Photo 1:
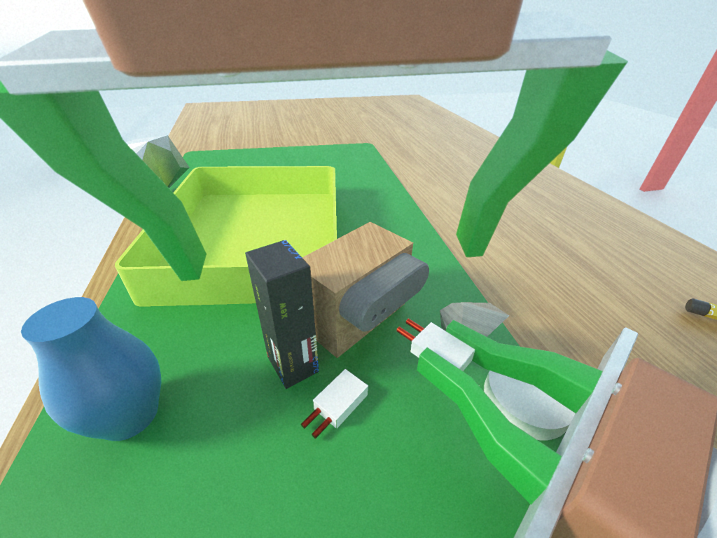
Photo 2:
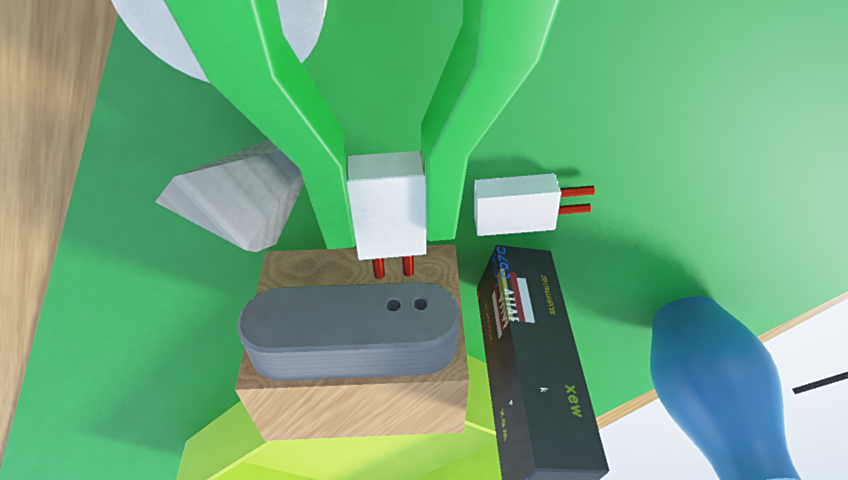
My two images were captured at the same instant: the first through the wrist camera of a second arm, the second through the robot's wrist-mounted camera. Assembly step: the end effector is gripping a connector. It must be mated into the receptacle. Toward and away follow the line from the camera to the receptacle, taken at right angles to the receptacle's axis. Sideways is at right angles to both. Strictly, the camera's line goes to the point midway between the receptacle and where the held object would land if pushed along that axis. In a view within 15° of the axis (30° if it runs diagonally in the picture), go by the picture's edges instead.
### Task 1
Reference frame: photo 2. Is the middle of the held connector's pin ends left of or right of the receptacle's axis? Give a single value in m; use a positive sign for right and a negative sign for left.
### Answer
-0.0031

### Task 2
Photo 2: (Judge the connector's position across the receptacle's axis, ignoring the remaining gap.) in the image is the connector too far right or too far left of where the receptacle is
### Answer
too far left

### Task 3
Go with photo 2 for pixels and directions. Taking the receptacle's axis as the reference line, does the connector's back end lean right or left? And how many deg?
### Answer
0°

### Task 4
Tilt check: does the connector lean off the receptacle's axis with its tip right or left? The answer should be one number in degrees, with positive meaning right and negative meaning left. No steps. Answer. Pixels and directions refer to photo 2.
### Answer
0

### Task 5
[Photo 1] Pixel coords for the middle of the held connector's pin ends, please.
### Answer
[402, 324]

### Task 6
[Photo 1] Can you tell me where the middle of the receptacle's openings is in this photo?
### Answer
[379, 314]

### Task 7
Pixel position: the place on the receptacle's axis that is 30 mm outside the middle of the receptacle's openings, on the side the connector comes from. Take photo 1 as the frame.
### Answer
[422, 343]

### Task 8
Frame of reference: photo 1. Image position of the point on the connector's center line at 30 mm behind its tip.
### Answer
[450, 356]

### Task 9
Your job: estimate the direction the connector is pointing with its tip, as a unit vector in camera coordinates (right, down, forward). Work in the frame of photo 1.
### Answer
[-0.72, -0.43, 0.54]

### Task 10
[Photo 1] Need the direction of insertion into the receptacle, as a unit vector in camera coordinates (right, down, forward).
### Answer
[-0.72, -0.43, 0.54]

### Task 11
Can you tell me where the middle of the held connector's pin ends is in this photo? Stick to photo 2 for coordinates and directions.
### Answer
[394, 273]

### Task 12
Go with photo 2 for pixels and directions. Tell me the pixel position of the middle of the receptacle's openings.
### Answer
[406, 303]

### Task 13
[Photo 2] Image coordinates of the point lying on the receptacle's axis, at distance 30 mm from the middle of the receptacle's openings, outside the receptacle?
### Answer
[402, 234]

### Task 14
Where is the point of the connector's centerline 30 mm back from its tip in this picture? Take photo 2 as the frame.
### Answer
[387, 192]

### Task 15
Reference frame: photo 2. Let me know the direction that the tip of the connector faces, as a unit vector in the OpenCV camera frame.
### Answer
[0.01, 0.68, 0.73]

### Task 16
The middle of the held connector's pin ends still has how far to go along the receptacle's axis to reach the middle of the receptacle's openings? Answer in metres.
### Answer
0.0145 m

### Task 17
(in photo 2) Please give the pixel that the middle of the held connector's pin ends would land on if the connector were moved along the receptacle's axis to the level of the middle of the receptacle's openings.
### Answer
[396, 304]

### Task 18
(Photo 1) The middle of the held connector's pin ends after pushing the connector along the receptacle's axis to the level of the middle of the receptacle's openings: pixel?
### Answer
[382, 311]

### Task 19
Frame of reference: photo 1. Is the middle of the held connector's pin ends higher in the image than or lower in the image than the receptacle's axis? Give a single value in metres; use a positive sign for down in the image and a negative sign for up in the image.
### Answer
-0.0024
